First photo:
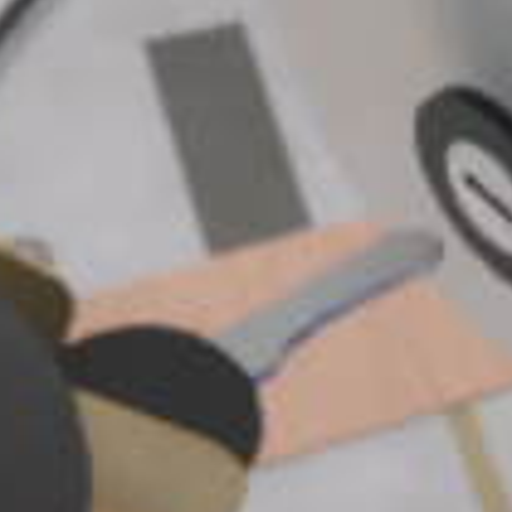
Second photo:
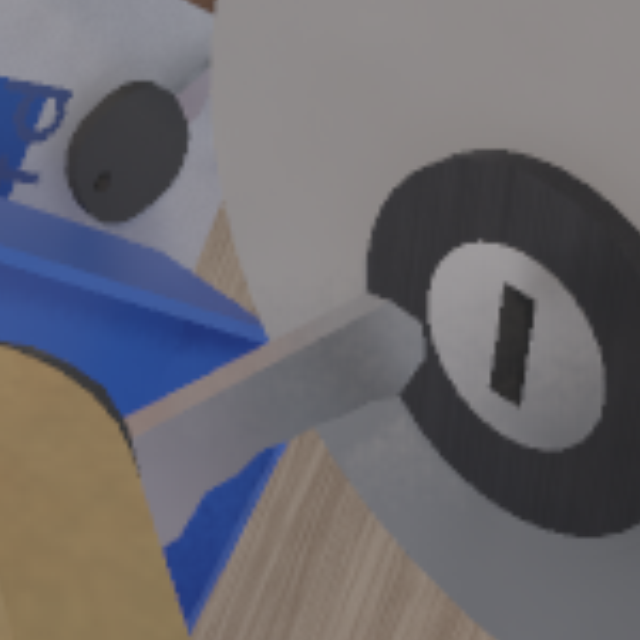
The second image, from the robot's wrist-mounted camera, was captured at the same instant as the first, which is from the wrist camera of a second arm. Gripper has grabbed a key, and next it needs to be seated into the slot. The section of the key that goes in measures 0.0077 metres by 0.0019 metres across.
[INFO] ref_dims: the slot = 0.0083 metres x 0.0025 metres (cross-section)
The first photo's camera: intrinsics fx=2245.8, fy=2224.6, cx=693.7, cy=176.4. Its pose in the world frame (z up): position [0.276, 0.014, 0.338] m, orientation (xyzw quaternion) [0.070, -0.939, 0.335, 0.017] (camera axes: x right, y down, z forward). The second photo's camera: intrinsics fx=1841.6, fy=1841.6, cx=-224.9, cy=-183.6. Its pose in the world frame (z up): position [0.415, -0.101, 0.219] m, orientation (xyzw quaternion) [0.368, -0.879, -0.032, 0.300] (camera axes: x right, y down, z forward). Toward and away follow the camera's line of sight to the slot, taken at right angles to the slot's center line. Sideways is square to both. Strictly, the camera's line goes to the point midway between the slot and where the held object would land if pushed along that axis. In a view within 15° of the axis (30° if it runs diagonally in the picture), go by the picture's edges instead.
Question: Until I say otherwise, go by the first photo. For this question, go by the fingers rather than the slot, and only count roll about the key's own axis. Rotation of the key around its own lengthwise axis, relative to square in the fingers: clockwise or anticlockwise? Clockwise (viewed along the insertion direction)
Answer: anticlockwise
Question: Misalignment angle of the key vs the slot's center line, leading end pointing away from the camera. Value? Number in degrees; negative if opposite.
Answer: 4
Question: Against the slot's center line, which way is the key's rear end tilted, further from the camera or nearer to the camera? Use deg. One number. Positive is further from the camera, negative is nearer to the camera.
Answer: -4
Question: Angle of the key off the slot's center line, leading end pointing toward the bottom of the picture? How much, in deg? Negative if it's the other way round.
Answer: 3
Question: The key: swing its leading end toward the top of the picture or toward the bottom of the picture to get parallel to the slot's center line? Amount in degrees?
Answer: up, 3°
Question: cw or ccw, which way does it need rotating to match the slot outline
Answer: cw
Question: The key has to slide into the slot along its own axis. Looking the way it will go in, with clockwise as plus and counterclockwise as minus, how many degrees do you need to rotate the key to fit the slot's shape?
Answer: +11°
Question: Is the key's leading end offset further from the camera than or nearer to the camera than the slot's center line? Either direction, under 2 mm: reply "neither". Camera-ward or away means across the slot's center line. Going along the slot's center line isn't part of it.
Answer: further
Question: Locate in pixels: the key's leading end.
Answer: [436, 240]
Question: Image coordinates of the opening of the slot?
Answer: [490, 198]
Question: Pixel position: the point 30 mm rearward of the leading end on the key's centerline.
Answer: [196, 384]
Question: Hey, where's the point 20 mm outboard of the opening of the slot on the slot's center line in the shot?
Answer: [338, 301]
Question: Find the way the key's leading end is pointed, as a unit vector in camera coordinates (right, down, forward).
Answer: [0.70, -0.45, 0.55]
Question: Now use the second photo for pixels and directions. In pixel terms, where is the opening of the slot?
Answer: [512, 345]
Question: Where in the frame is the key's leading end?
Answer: [411, 336]
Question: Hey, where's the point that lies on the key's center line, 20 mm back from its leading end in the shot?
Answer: [197, 454]
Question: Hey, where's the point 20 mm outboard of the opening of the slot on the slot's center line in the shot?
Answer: [288, 448]
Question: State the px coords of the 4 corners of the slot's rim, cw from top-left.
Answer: [504, 281], [536, 300], [521, 408], [489, 388]
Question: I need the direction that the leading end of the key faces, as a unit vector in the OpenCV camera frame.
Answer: [0.82, -0.20, 0.54]
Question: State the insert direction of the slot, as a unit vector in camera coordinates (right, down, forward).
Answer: [0.86, -0.18, 0.47]
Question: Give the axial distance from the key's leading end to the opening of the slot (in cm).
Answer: 0.63 cm
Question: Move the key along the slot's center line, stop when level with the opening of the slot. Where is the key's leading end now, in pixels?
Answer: [477, 307]
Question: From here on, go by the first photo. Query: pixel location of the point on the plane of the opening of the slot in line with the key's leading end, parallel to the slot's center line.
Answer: [483, 209]
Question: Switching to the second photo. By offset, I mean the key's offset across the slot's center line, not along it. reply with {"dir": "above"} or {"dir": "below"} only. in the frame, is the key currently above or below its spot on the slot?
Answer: {"dir": "above"}
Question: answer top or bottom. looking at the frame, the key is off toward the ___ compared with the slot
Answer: top
